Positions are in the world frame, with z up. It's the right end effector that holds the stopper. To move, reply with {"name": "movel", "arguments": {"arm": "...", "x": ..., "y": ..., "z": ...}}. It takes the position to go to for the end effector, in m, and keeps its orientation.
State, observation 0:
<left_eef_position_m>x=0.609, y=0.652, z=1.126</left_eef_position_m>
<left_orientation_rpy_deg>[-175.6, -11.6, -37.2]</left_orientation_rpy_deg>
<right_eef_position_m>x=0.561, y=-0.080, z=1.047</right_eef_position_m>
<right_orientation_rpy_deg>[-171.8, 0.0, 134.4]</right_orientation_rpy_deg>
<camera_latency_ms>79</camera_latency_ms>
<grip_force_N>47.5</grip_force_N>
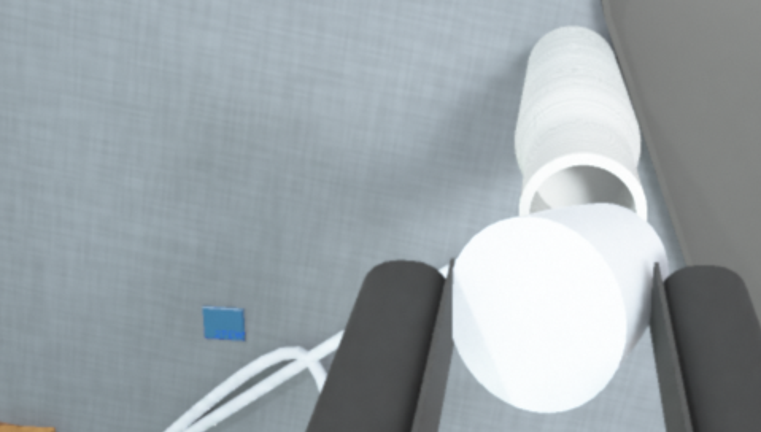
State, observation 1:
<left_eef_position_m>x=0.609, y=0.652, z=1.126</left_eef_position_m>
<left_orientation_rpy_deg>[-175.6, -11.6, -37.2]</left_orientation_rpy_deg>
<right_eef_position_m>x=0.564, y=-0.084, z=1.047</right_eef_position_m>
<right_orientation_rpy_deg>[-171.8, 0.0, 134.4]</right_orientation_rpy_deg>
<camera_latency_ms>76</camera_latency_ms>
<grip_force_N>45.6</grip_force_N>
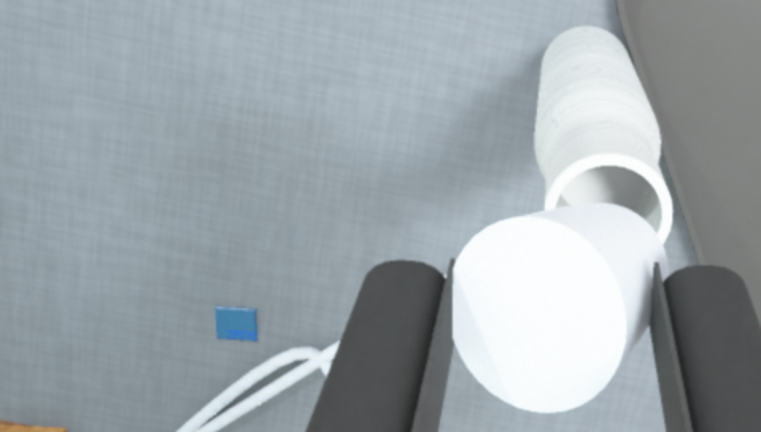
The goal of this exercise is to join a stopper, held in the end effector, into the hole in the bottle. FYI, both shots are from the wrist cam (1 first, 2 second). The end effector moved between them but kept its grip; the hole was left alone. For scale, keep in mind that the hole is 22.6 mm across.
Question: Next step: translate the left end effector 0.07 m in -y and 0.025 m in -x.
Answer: {"name": "movel", "arguments": {"arm": "left", "x": 0.584, "y": 0.582, "z": 1.126}}
